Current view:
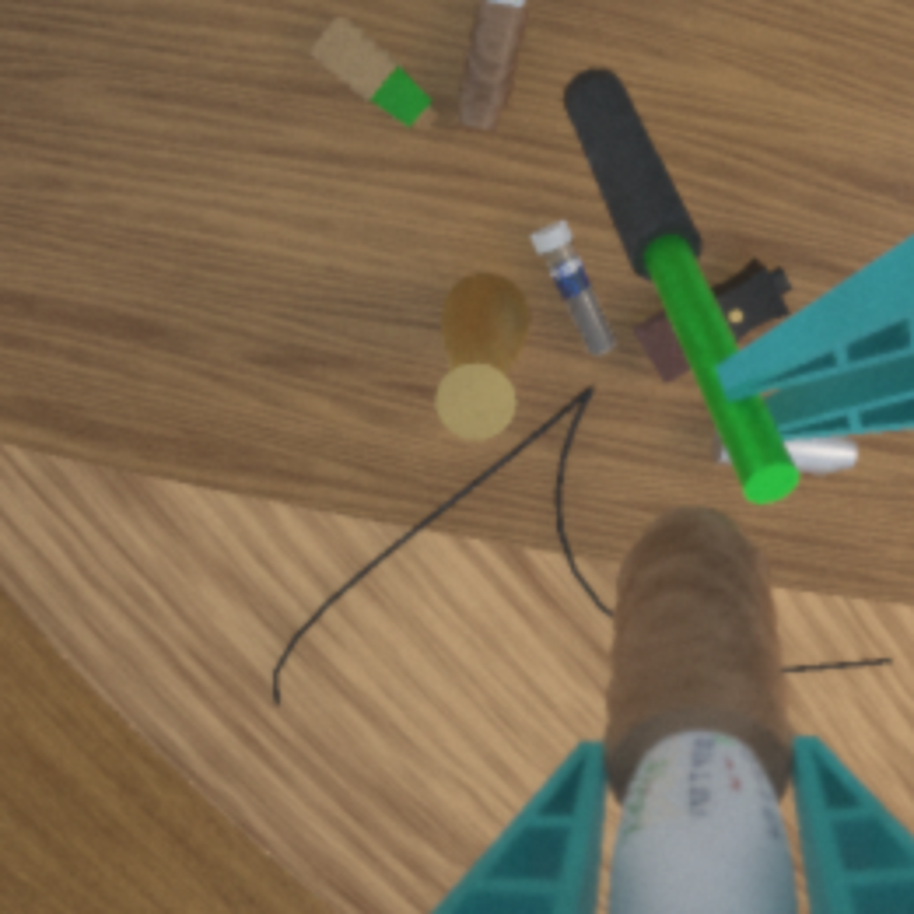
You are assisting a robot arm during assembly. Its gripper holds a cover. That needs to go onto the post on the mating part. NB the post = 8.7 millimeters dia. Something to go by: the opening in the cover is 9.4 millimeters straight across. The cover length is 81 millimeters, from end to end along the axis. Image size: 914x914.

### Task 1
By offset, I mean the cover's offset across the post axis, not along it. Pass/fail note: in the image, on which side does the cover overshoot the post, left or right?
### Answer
Left
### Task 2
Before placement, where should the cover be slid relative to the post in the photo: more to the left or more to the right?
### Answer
It should be slid more to the right.
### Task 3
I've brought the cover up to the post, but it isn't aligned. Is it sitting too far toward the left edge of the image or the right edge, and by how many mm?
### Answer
The left edge, 14.3 mm
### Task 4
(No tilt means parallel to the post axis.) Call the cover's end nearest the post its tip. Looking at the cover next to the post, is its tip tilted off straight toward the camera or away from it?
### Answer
Its tip is tilted off away from the camera.
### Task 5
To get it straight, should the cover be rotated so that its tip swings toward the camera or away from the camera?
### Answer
Toward the camera
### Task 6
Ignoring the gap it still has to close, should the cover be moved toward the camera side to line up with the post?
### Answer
No
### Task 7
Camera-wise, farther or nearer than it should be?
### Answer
Nearer
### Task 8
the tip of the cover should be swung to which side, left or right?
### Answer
left
